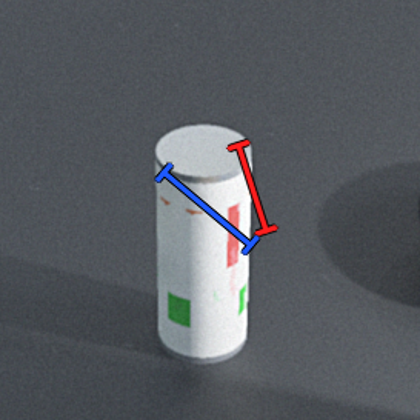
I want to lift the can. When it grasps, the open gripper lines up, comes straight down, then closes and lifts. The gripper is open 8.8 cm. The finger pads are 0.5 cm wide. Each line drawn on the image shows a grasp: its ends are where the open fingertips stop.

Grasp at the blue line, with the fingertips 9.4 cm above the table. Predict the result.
It's held firmly, and lifts cleanly.
